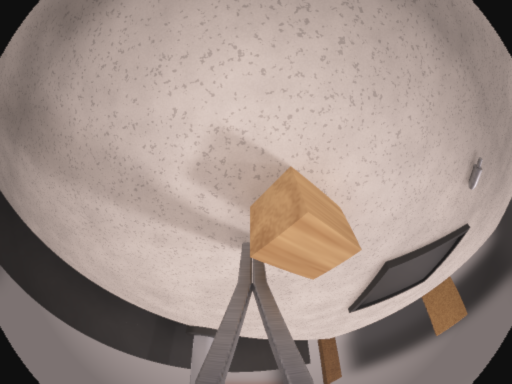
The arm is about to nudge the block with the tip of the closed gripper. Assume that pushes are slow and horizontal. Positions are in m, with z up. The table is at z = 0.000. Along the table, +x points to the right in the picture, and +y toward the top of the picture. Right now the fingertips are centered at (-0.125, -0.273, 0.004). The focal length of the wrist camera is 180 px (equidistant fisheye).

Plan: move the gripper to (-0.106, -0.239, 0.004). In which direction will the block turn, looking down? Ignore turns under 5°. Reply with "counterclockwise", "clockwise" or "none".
clockwise

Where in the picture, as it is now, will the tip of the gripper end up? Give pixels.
(285, 211)
